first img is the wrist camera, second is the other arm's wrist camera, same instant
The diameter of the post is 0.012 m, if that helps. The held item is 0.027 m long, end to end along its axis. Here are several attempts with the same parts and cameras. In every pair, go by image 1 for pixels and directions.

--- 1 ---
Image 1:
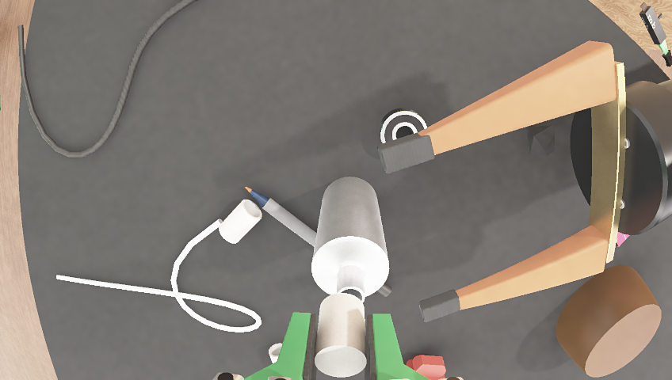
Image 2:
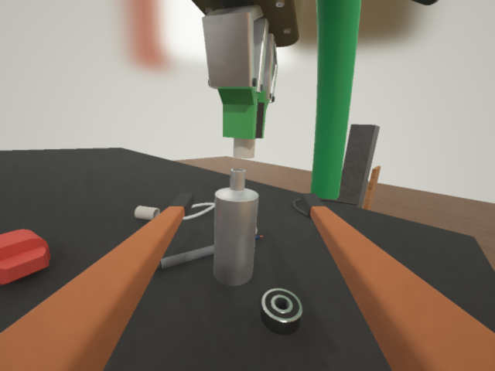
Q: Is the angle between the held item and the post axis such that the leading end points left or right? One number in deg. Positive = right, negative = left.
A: 0
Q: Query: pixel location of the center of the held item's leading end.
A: (342, 309)
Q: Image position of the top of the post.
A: (350, 297)

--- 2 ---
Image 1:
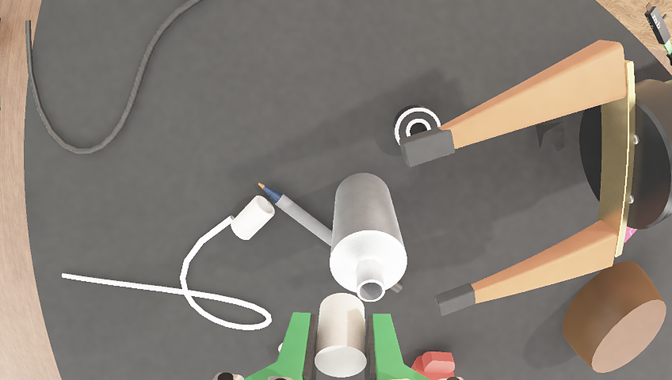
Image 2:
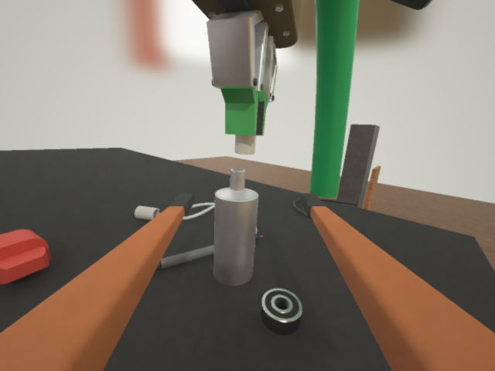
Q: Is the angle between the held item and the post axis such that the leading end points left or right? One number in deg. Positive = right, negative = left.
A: 0
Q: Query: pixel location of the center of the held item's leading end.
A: (342, 309)
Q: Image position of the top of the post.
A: (370, 291)

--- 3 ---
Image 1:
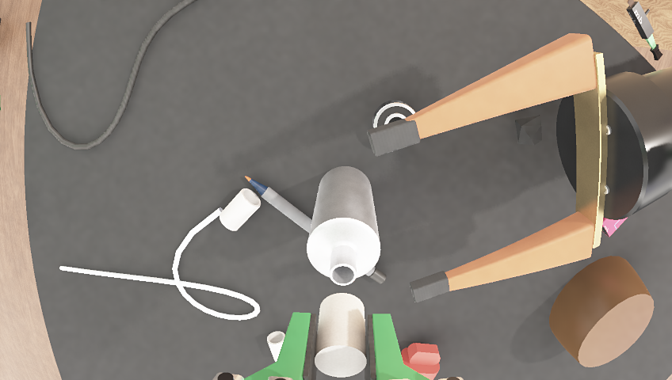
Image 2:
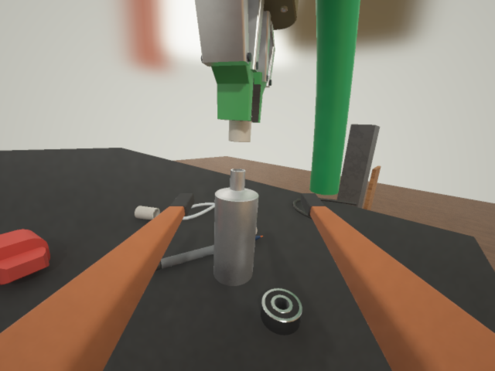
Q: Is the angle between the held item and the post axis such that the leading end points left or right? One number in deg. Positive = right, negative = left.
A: 0
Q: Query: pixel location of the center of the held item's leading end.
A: (342, 309)
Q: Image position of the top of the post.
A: (342, 275)

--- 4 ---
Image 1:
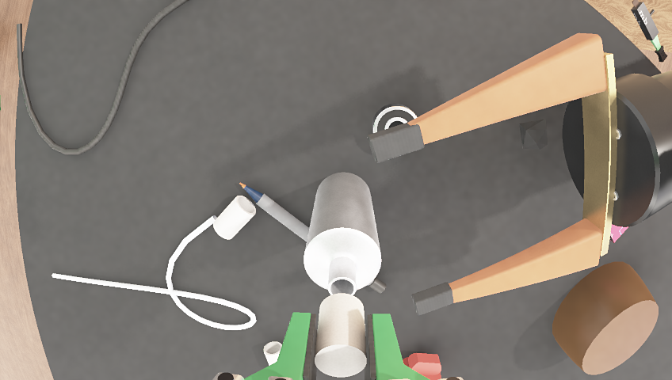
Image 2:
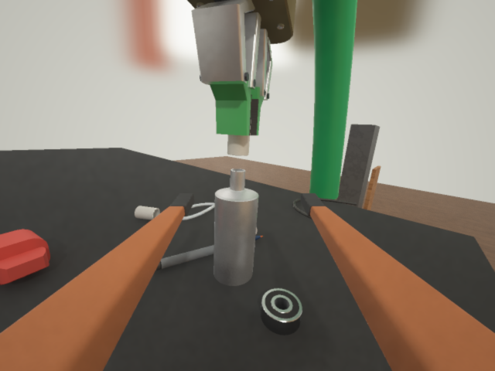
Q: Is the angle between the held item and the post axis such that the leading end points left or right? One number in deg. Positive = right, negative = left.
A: 0
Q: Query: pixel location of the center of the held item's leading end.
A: (341, 309)
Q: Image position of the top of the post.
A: (342, 288)
